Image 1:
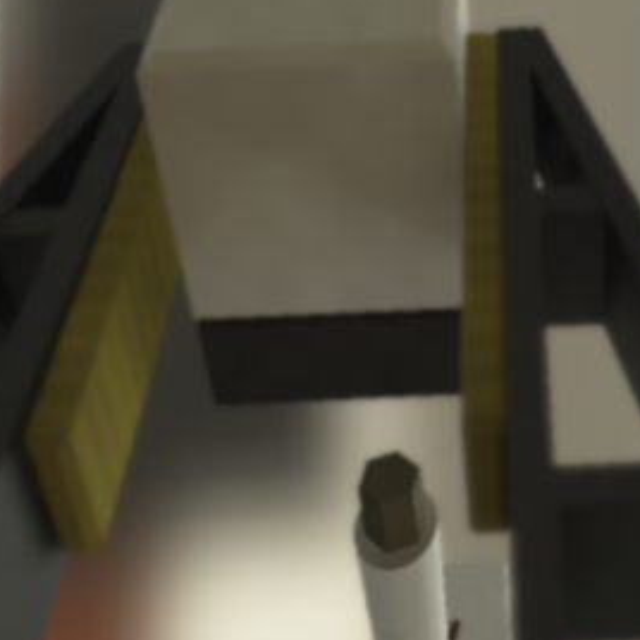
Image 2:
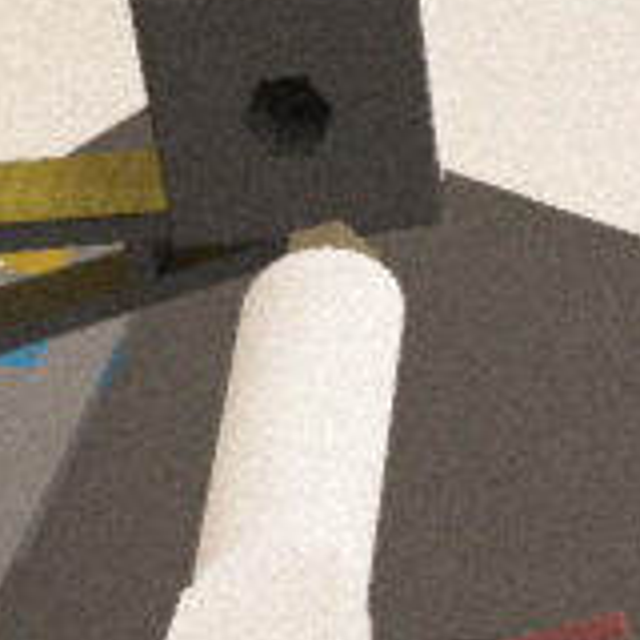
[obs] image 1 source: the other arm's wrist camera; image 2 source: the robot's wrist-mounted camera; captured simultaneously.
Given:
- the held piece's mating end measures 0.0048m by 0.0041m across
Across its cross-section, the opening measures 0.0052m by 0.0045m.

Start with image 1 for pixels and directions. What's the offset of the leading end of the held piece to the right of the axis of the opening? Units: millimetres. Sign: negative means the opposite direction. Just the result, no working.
+0.4
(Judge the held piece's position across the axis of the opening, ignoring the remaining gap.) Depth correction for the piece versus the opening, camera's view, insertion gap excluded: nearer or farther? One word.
nearer
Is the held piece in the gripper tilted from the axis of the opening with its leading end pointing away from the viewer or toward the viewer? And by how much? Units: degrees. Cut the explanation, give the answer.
0°
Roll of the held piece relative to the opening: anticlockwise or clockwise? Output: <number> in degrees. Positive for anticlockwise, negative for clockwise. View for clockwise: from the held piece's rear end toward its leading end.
+12
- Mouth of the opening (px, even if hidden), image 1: (359, 302)
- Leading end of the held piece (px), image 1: (389, 476)
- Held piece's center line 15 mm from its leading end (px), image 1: (405, 600)
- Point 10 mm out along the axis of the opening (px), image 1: (374, 412)
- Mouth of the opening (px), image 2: (288, 116)
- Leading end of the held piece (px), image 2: (330, 264)
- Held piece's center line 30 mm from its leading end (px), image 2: (278, 597)
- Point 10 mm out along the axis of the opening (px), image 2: (274, 182)
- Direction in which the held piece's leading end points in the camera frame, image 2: [-0.05, -0.51, 0.86]
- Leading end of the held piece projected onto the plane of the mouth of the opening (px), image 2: (350, 114)
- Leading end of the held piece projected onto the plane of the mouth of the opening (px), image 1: (360, 262)
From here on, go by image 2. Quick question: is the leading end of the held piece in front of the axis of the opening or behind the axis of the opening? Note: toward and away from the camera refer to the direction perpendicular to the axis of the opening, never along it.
In front
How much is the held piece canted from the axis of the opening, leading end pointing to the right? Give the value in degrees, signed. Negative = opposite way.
0
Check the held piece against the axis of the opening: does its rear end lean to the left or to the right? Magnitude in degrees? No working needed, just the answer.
0°
